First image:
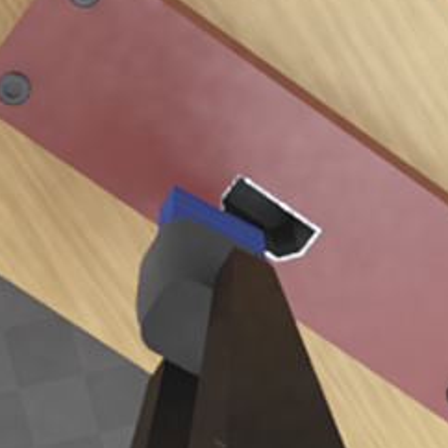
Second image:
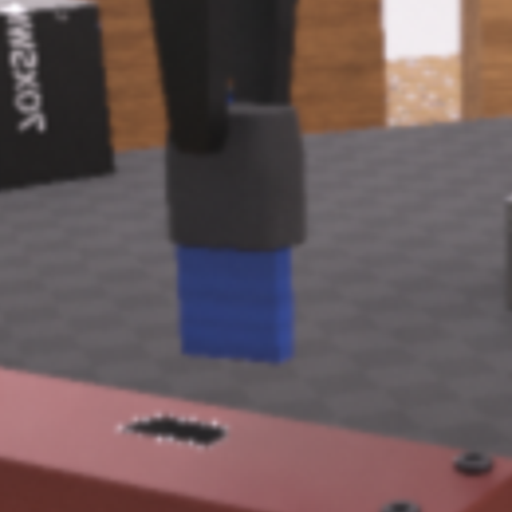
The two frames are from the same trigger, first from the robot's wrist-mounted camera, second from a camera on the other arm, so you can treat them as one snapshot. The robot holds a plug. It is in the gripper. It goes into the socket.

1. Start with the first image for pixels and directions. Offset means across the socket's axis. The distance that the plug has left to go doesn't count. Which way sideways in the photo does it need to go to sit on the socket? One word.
right

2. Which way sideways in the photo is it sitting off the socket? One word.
left

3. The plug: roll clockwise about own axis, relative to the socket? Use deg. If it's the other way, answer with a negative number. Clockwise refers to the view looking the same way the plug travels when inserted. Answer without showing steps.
-6

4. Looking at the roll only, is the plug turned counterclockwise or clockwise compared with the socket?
counterclockwise

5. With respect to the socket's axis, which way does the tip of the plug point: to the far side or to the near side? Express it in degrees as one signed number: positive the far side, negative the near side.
-4

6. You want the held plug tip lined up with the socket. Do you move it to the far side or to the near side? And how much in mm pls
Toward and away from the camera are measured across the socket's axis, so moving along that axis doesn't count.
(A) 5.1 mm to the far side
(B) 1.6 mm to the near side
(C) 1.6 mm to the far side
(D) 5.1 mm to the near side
A

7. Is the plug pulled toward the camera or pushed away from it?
pulled

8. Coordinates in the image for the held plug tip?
(206, 227)

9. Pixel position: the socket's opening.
(264, 222)

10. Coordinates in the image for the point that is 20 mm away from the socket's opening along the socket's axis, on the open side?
(276, 266)

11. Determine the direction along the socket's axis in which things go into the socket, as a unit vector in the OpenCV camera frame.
[-0.04, -0.20, 0.98]

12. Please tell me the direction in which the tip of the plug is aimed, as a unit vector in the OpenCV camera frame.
[-0.01, -0.28, 0.96]

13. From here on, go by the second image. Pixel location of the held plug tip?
(242, 354)

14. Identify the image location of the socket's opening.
(179, 429)

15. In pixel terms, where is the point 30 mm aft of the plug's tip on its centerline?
(233, 134)

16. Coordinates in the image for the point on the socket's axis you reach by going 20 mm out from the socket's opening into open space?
(166, 294)

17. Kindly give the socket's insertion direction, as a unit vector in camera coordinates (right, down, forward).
[0.03, 0.91, 0.41]

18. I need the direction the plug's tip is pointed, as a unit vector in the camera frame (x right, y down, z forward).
[0.00, 0.95, 0.33]

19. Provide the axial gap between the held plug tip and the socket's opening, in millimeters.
11.7 mm

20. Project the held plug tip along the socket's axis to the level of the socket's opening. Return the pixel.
(248, 433)

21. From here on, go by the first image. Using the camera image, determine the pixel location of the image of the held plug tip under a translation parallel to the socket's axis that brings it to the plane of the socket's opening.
(203, 203)
